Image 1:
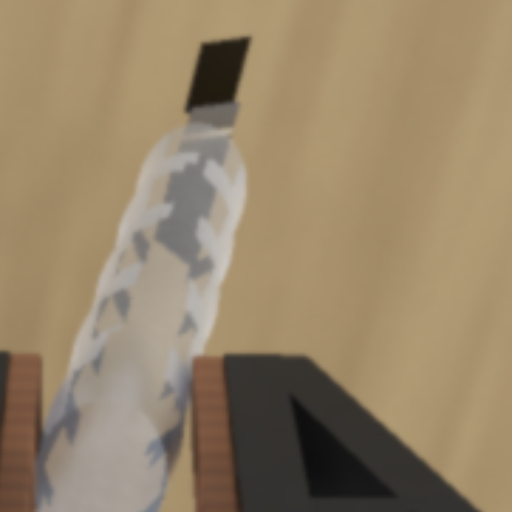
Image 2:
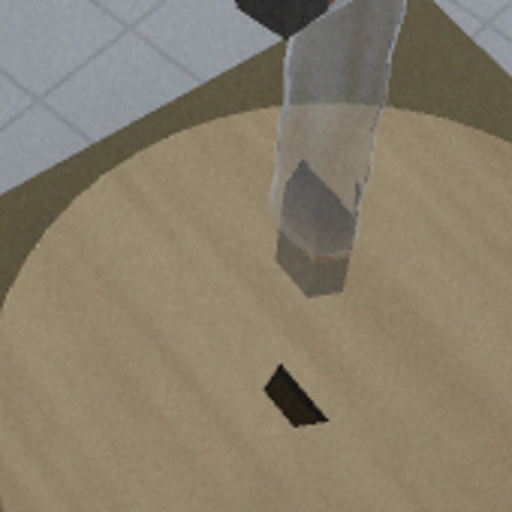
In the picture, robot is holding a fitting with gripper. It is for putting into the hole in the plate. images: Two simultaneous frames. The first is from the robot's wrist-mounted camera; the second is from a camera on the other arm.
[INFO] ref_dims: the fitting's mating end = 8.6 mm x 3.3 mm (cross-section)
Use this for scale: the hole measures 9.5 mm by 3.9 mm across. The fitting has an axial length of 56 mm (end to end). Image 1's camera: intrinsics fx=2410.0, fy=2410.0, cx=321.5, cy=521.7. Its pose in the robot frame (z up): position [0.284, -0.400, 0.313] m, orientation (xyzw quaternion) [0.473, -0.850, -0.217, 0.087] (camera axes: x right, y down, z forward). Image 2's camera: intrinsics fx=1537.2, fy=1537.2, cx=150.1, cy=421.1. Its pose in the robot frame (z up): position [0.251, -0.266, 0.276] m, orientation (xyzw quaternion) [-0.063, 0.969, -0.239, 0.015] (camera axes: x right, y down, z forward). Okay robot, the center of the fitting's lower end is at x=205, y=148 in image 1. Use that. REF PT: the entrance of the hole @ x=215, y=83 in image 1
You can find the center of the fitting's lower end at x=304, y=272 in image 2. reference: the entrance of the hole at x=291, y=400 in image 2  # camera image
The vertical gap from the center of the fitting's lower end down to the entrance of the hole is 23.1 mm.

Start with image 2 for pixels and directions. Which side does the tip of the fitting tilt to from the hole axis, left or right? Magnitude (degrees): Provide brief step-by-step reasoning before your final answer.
Tip at x=304, y=272
30 mm back along its center line: x=335, y=80
If it were straight, that would be at x=334, y=80
The difference has a component of 0.3 px right
At about 11.67 px/mm, that's 0.3 / 11.67 = 0.0 mm
Its back end leans asin(0.0 / 30) = 0° that way
=> 0 deg
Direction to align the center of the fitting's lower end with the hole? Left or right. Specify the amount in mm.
0.9 mm right
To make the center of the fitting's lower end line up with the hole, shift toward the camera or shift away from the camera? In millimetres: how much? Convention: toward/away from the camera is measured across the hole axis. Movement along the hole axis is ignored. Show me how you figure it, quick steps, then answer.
Image 2: tip at x=304, y=272, hole at x=291, y=400
Image 1: tip at x=205, y=148, hole at x=215, y=83
Let g be the gap along the axis, d the offset away from image 2's camera, and s the offset to the right in image 2
s ≈ -0.9 mm
In image 2 it looks 13.2 mm out along the axis: 0.48 g + 0.87 d = 13.2
In image 1 it looks 4.7 mm out along the axis: 0.3 g - 0.72 d + 0.63 s = 4.7
Solving: g = 23.2 mm, d = 2.4 mm
=> 2.4 mm toward
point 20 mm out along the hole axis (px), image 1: x=189, y=160
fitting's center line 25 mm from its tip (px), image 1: x=166, y=269
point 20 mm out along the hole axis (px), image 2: x=307, y=308
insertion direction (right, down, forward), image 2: [0.00, 0.47, 0.89]
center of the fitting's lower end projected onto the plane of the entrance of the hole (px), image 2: x=286, y=381
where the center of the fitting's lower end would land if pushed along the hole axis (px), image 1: x=233, y=60
